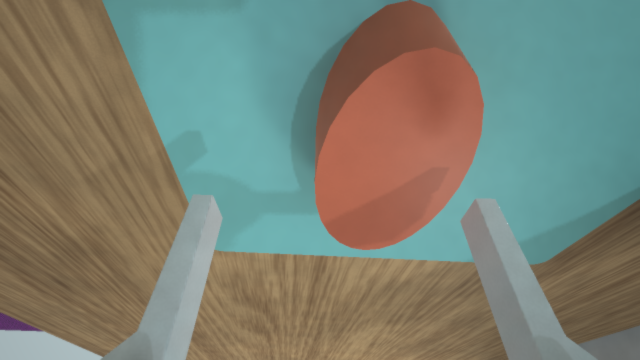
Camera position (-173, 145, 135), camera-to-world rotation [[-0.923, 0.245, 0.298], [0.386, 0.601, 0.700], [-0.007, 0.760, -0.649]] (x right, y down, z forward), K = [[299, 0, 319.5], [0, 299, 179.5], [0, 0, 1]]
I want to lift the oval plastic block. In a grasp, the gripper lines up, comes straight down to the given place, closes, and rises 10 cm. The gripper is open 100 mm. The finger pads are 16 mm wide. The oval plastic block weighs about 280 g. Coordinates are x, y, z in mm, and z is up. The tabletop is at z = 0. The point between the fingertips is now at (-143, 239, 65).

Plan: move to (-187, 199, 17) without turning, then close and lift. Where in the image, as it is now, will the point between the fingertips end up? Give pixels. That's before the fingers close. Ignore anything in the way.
(413, 17)

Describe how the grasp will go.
A finger catches its edge, and pushes it aside.

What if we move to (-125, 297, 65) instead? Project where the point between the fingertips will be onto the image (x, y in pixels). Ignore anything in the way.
(345, 271)

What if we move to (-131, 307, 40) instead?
(359, 237)
